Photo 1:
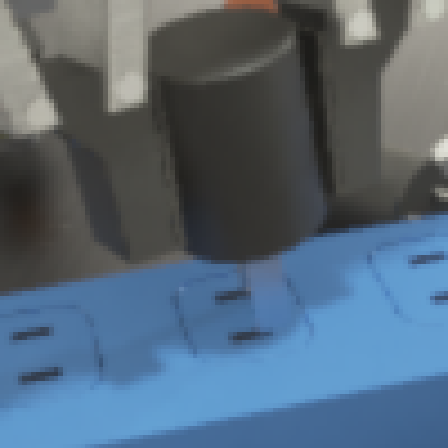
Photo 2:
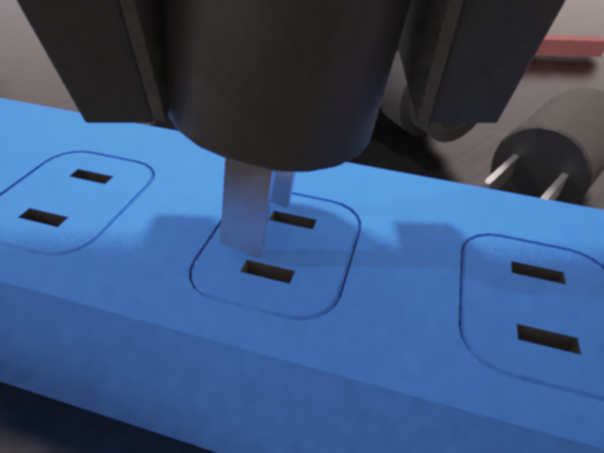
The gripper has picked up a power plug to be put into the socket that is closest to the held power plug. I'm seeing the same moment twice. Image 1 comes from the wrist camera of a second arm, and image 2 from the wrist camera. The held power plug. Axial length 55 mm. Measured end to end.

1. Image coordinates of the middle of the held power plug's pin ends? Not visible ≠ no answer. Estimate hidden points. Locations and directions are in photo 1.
(267, 307)
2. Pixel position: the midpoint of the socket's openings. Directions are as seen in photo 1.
(242, 314)
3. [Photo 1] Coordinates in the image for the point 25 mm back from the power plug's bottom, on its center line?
(244, 193)
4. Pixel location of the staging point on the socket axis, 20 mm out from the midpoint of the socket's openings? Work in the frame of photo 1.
(235, 223)
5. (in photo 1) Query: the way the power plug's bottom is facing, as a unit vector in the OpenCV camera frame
[0.14, 0.78, 0.61]
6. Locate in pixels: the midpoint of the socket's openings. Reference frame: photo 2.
(281, 243)
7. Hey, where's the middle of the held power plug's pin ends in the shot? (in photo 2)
(257, 223)
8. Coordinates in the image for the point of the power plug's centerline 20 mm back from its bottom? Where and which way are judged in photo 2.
(272, 108)
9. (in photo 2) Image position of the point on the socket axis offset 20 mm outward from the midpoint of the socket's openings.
(284, 127)
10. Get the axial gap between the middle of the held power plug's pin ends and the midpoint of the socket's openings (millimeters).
1.7
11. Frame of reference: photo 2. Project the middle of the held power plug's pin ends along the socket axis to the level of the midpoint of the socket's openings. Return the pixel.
(257, 231)
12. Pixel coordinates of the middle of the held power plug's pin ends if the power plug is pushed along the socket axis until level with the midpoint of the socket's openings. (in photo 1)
(267, 314)
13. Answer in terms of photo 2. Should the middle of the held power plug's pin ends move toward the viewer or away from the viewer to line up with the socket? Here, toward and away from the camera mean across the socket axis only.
Toward
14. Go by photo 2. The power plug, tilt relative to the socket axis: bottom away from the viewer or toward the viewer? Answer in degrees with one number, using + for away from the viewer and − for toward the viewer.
3
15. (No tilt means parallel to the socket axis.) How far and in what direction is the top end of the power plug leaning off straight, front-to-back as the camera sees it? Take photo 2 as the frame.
3° toward the camera
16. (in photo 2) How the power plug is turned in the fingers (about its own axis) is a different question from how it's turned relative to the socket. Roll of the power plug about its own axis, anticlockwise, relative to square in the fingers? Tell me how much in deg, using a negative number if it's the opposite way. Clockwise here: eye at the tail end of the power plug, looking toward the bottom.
-18
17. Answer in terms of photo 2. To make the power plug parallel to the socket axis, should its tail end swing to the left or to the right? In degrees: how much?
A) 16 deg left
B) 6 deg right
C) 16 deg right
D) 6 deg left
D
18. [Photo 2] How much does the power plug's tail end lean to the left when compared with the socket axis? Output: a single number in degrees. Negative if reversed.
-6
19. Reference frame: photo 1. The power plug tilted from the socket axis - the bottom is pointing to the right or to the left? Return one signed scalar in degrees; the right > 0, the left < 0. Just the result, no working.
7
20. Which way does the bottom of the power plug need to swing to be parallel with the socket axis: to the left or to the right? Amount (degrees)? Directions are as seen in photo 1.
7 deg left
